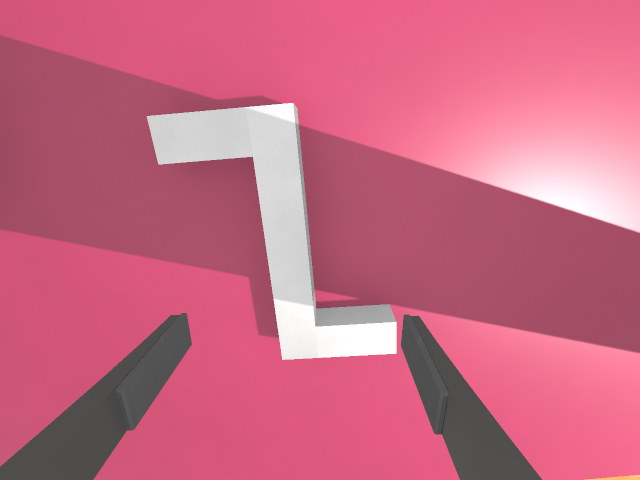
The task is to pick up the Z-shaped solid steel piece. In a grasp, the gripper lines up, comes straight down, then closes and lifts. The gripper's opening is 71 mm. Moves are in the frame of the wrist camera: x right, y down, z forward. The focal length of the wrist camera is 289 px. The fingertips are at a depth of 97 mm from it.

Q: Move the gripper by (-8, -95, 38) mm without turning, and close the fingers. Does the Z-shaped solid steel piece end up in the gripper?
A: No

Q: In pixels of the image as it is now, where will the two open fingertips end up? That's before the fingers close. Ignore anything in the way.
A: (209, 102) and (360, 100)

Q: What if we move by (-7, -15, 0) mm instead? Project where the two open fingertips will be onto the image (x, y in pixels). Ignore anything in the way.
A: (168, 285) and (379, 285)

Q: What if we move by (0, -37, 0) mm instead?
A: (190, 219) and (401, 219)

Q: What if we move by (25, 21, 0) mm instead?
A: (265, 391) and (478, 394)

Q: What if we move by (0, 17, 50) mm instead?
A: (234, 331) and (373, 332)

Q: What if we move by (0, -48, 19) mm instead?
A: (211, 195) and (388, 194)

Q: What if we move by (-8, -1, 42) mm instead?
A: (212, 300) and (359, 301)

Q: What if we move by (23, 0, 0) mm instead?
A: (259, 328) and (471, 329)

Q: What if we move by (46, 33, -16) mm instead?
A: (327, 460) and (582, 464)
